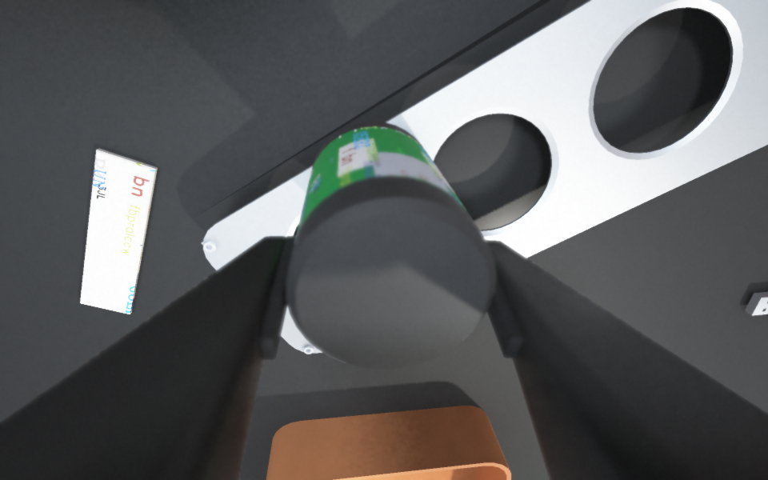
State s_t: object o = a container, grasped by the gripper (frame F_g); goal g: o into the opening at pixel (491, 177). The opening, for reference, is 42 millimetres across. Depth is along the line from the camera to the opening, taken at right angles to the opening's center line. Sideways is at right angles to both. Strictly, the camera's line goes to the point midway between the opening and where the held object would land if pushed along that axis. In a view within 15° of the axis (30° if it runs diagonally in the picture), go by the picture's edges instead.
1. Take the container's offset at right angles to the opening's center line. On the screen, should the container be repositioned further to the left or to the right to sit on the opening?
It should be repositioned further to the right.

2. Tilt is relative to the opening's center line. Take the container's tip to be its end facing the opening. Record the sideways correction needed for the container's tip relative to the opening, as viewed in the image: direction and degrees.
Right, 2°
